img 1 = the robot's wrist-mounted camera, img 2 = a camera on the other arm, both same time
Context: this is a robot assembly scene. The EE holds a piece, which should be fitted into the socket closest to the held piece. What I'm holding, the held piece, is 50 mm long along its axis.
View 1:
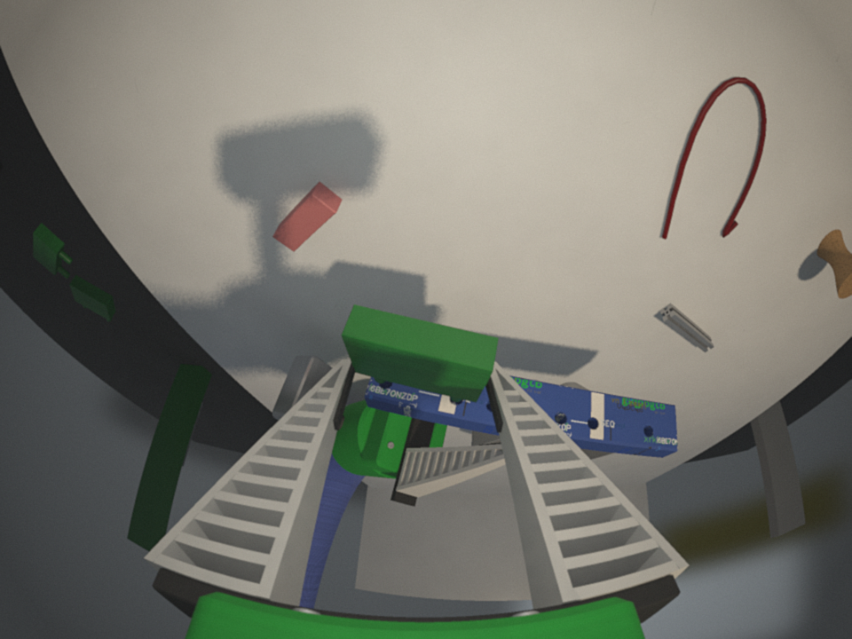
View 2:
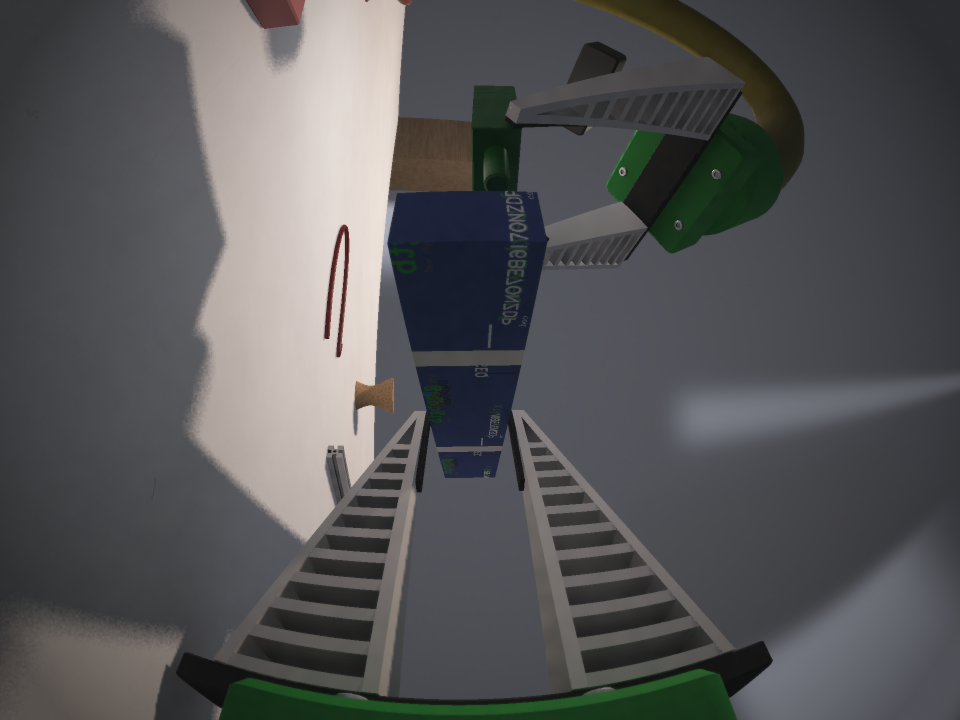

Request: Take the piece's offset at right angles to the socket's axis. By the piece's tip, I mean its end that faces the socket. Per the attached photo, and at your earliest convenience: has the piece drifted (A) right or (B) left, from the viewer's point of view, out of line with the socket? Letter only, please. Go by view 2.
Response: A
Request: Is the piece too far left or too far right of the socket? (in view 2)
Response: right
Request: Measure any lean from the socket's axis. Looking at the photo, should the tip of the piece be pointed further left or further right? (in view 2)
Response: It should be pointed further right.
